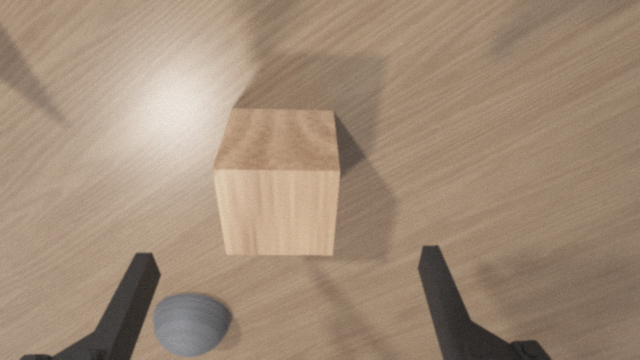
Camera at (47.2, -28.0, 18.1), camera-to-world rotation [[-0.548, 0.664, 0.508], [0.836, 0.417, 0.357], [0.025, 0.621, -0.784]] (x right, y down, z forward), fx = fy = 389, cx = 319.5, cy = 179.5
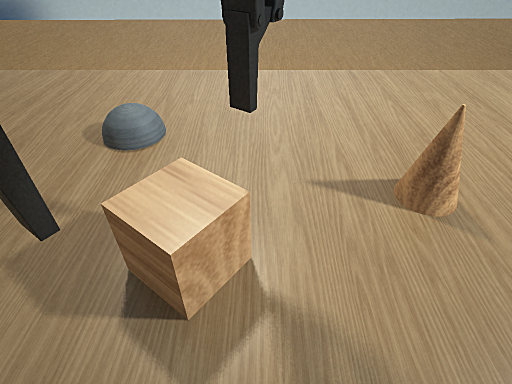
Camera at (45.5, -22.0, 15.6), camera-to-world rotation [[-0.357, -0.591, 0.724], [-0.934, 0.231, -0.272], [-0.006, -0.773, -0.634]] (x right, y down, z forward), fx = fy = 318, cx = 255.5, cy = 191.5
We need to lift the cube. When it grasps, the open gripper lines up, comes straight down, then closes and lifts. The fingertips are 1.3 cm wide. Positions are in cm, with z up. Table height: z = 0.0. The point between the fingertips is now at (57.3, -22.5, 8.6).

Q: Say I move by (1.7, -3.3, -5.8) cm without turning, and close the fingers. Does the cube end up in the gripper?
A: No.

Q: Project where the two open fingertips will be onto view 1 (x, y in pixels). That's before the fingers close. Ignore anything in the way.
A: (114, 165) and (318, 161)
